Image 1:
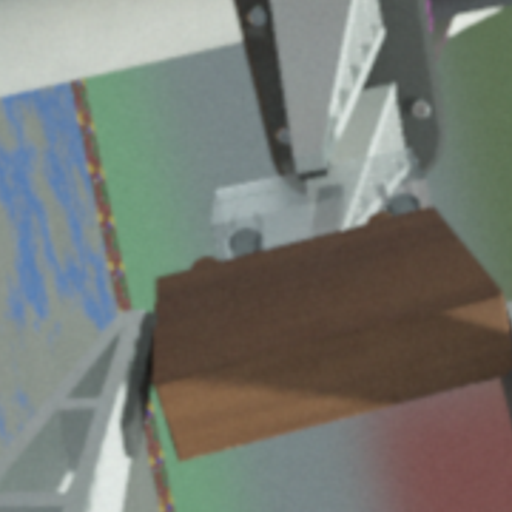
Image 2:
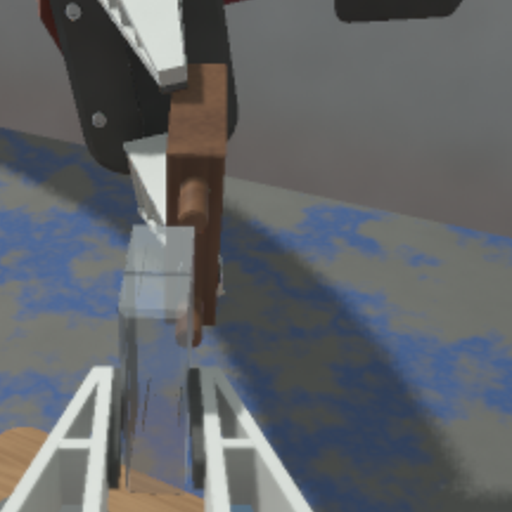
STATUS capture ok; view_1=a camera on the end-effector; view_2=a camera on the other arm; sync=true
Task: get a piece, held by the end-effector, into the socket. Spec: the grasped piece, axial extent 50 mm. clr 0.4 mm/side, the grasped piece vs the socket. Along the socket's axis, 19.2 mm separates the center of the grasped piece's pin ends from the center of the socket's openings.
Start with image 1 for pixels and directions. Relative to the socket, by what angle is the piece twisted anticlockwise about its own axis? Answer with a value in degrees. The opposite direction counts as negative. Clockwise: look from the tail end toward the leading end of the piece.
1
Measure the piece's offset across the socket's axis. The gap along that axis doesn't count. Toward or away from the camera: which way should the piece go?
Away from the camera
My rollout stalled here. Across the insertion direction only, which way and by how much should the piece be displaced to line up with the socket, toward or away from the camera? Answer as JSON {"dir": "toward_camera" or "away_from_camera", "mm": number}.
{"dir": "away_from_camera", "mm": 3.3}
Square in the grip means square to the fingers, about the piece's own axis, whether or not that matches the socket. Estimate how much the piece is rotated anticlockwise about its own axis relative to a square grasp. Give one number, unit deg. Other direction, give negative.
11
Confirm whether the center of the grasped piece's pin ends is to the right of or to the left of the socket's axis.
left
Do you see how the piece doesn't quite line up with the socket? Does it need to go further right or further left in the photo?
It needs to go further right.
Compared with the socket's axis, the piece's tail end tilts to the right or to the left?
right
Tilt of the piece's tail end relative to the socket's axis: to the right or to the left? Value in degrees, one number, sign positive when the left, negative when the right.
-5
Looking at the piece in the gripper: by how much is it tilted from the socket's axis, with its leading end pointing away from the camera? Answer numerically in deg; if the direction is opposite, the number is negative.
-1
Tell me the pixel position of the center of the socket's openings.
[324, 228]
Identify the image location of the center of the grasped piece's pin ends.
[293, 248]
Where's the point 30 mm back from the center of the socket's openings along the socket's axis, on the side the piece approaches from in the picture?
[333, 286]
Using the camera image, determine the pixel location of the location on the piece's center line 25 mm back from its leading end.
[313, 304]
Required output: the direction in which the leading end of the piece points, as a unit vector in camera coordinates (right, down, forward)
[-0.13, -0.39, 0.91]
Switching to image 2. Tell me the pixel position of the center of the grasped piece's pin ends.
[190, 286]
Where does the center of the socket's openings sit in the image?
[164, 322]
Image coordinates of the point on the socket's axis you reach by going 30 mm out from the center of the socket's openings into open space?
[175, 233]
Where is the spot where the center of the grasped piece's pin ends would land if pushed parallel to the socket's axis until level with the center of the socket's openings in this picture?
[185, 346]
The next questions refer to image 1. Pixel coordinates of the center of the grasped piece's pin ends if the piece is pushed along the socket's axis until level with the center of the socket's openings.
[291, 214]
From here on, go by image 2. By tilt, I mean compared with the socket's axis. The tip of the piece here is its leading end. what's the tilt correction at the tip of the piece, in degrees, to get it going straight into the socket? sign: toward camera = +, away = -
+5°
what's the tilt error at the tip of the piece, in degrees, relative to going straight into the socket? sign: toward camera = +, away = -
-5°
